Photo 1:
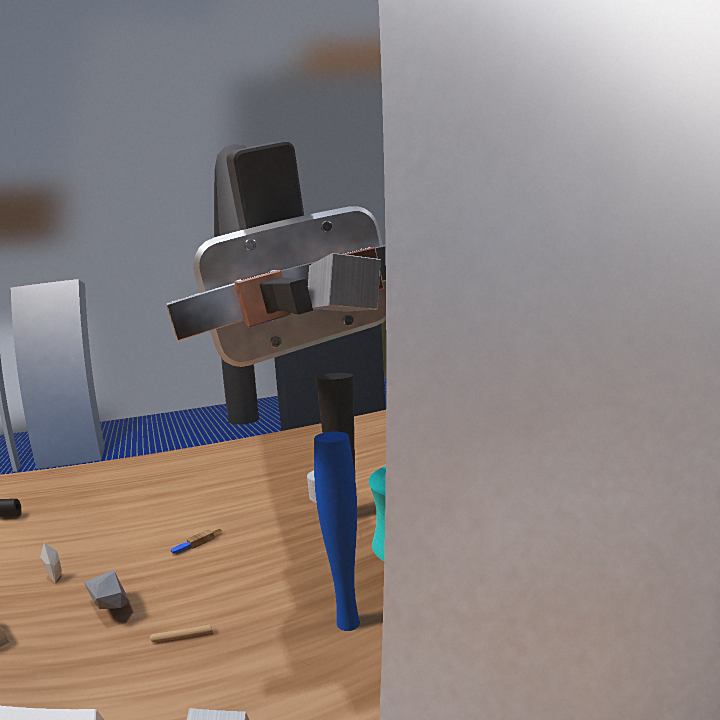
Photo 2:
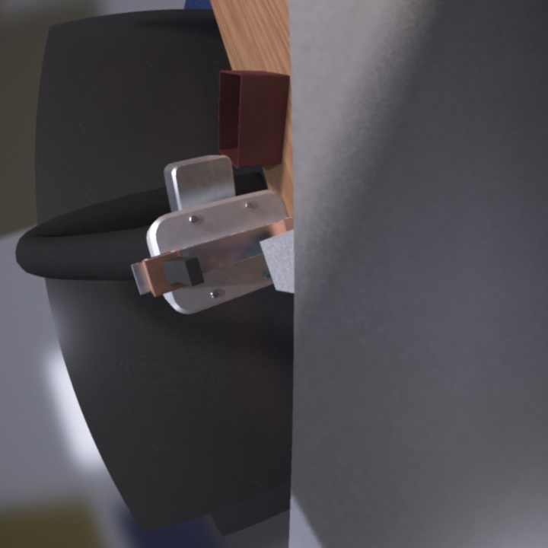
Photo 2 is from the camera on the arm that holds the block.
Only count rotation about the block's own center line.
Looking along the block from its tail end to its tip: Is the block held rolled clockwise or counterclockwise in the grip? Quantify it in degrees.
counterclockwise, 20 degrees
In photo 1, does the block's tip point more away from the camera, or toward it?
toward
